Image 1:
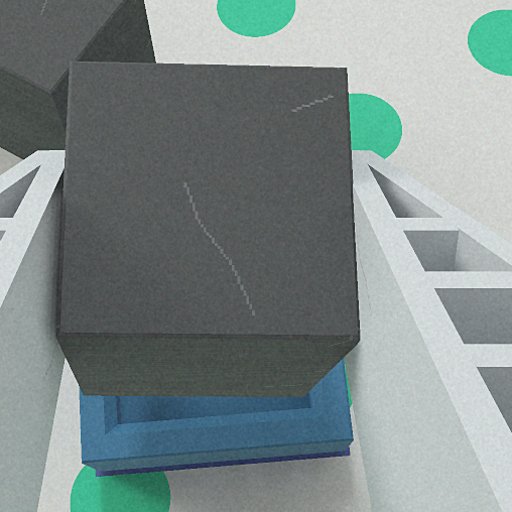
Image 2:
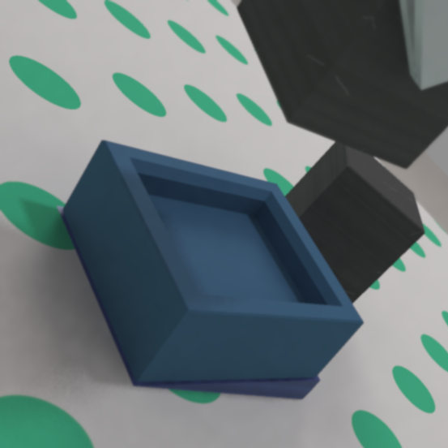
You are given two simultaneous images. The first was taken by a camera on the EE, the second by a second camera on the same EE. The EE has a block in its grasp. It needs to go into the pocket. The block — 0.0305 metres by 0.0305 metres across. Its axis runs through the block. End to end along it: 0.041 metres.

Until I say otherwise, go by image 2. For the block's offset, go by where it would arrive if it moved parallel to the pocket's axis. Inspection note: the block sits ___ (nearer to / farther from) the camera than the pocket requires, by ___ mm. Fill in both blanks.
Nearer to, 3 mm
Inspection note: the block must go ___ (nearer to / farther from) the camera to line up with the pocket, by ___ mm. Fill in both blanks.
Farther from, 3 mm
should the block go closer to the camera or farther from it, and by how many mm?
farther from the camera, 3 mm
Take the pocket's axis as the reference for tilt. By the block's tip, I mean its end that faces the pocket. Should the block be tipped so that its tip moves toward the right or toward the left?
Its tip should move toward the right.
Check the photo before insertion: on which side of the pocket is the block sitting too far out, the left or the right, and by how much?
The left, 3 mm
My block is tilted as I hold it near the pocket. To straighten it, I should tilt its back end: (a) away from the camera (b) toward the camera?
a
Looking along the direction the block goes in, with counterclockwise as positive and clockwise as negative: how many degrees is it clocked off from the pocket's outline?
-4°
